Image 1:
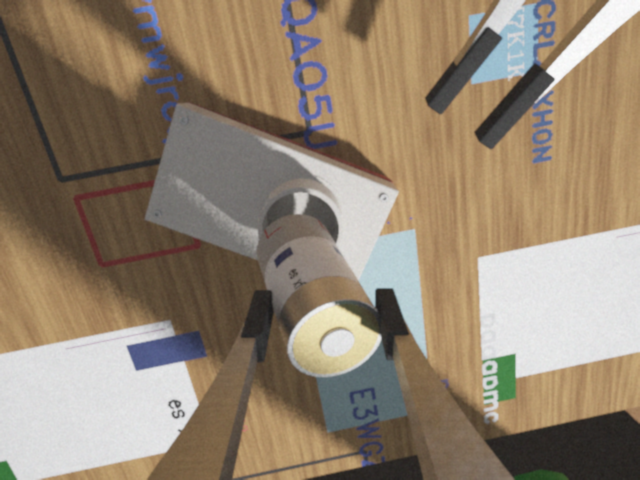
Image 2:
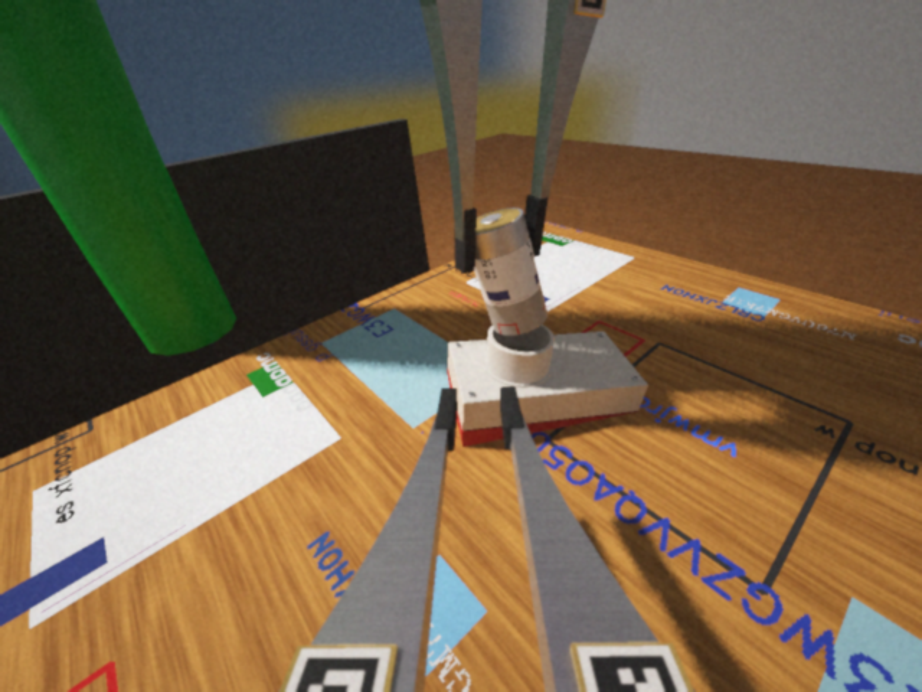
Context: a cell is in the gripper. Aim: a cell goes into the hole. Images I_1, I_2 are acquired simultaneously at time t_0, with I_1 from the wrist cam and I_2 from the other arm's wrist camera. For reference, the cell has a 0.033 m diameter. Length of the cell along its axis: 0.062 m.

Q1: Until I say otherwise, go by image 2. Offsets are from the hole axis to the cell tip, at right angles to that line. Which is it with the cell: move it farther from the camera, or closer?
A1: Move it closer to the camera, 6 mm.
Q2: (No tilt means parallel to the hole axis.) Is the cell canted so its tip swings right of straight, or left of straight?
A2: Right
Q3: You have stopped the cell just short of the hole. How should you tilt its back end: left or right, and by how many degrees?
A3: Right, 20°
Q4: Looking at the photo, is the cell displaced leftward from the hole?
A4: Yes
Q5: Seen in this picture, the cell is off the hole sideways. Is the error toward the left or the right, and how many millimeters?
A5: Toward the left, 2 mm
